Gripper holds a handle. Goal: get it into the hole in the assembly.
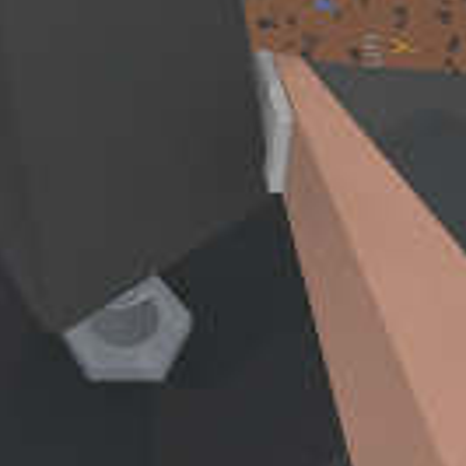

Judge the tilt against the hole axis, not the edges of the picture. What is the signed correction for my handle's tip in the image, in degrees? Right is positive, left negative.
-7°

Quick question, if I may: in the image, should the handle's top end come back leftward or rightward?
It should come back 7° rightward.

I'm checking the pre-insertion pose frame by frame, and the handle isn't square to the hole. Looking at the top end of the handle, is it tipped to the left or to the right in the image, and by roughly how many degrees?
To the left, about 7°

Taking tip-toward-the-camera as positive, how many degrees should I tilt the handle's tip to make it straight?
5 degrees

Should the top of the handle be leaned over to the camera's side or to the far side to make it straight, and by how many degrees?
To the far side, 5 degrees.

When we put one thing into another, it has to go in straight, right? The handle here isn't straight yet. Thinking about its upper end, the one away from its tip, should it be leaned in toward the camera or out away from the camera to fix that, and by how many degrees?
Out away from the camera, 5 degrees.

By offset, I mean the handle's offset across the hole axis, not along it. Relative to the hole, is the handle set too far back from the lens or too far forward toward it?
Too far forward toward the lens, 3.9 mm.
